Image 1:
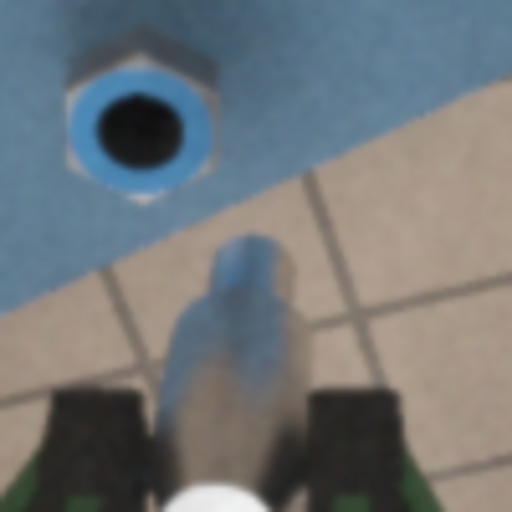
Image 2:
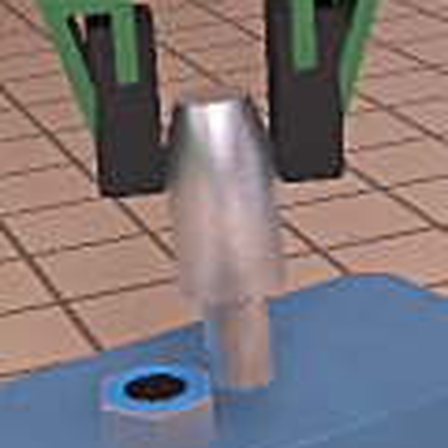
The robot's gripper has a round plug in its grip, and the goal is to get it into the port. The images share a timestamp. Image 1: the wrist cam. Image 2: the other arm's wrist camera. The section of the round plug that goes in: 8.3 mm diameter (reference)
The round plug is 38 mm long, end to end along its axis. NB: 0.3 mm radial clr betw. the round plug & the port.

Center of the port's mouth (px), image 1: x=140, y=132
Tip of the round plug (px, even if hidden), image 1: x=254, y=262
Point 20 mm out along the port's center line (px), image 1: x=120, y=244
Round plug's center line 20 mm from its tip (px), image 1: x=236, y=388
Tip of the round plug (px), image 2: x=243, y=383
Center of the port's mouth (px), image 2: x=155, y=387
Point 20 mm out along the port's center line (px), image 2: x=144, y=250
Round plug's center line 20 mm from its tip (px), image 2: x=227, y=237
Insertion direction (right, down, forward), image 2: [0.08, 0.89, 0.45]
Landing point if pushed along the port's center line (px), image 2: x=245, y=420
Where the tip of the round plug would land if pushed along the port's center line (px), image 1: x=256, y=233

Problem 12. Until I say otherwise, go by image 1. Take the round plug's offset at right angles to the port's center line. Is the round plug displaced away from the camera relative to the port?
Yes

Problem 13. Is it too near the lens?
No

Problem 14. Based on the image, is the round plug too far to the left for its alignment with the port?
No
